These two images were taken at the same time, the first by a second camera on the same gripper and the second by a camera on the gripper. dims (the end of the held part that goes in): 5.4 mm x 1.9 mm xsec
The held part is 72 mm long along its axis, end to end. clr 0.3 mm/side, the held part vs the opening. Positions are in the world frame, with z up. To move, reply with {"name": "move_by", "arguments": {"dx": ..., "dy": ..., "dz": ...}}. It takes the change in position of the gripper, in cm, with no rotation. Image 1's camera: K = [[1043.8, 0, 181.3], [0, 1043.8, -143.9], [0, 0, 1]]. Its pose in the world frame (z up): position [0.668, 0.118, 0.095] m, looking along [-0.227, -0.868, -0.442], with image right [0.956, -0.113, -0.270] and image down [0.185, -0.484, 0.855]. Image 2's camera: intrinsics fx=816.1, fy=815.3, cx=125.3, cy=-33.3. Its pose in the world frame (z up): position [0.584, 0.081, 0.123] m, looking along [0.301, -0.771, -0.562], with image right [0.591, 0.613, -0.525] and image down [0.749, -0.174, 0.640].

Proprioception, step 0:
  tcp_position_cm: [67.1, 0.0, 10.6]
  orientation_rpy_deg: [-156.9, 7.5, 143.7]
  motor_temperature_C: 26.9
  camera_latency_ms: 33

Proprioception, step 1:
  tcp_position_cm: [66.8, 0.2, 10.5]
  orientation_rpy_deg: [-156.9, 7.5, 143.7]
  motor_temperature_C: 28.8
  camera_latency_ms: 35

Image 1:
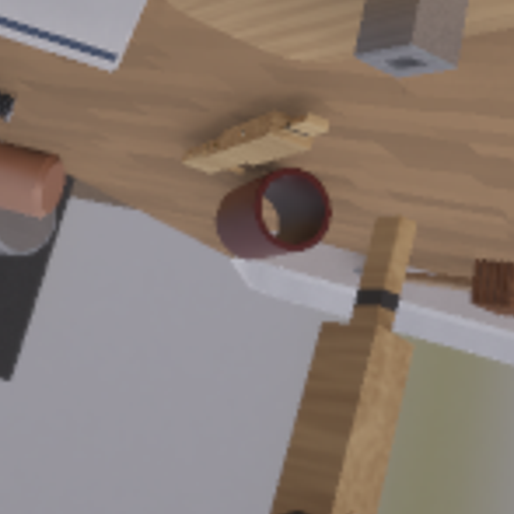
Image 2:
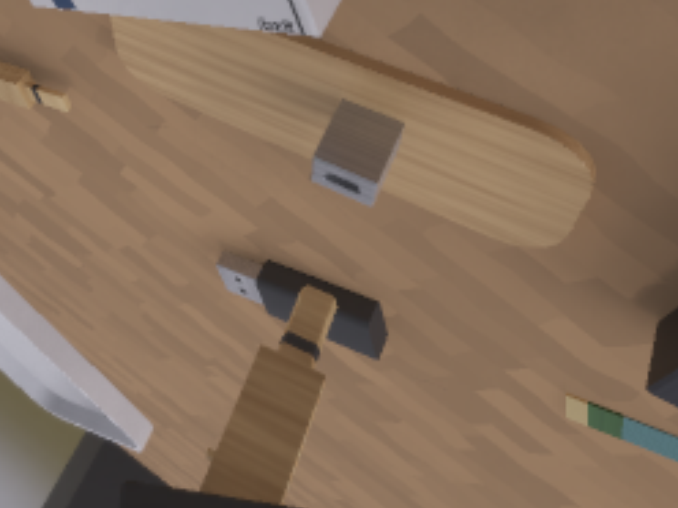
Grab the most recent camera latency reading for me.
35 ms

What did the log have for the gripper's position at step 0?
[67.1, 0.0, 10.6]

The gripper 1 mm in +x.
{"name": "move_by", "arguments": {"dx": 0.1, "dy": 0.0, "dz": 0.0}}
